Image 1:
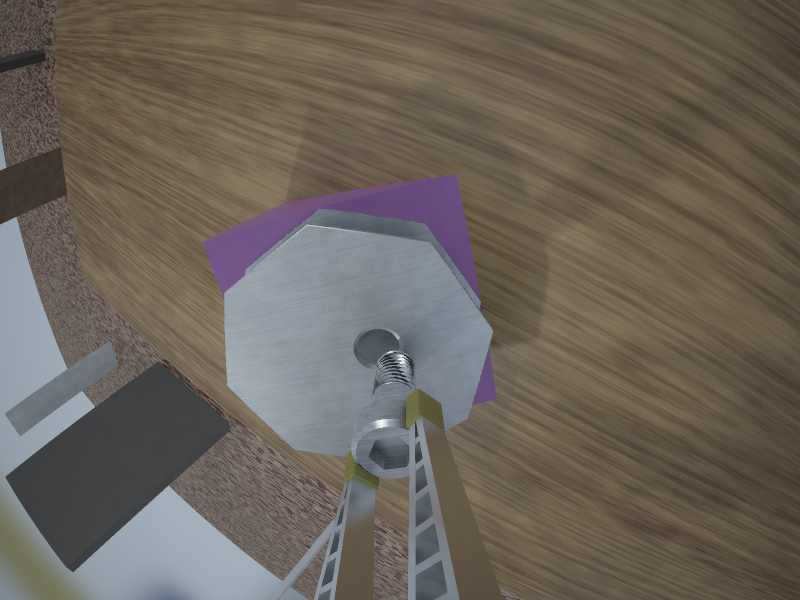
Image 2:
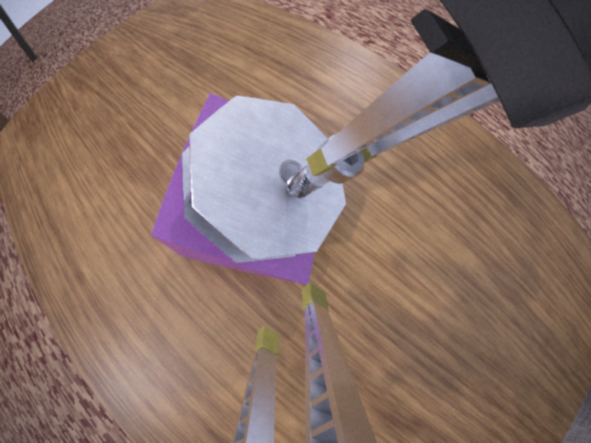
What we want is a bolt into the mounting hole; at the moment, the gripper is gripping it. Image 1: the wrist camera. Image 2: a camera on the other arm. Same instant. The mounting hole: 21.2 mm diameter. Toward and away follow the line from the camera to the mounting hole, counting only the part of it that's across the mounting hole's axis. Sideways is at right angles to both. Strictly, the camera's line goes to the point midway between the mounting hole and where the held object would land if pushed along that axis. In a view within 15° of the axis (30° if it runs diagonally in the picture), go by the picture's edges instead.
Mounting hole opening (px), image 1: (378,348)
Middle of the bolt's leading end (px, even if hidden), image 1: (395,366)
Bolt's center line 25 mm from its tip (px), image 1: (394,393)
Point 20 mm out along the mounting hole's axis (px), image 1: (377,370)
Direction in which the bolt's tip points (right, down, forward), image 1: [0.02, -0.37, 0.93]
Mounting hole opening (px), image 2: (292,173)
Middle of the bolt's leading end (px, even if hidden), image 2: (297,187)
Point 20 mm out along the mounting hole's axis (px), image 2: (305,165)
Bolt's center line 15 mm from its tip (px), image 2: (306,181)
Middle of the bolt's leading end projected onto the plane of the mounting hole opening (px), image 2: (296,188)
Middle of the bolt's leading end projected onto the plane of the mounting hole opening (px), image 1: (395,364)

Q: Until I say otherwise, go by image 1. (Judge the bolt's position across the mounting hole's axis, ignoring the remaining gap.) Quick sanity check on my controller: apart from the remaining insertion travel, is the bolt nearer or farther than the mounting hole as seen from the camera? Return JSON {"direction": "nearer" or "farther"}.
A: {"direction": "farther"}

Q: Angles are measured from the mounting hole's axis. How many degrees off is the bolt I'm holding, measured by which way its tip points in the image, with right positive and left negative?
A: 2°

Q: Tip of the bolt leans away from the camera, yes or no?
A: Yes

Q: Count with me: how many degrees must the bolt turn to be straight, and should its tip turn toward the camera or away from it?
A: 2 degrees, toward the camera.

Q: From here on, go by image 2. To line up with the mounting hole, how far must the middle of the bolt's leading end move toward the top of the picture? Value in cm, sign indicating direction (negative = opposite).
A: 1.2

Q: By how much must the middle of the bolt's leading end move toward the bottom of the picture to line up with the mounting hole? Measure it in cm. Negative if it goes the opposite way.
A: -1.2
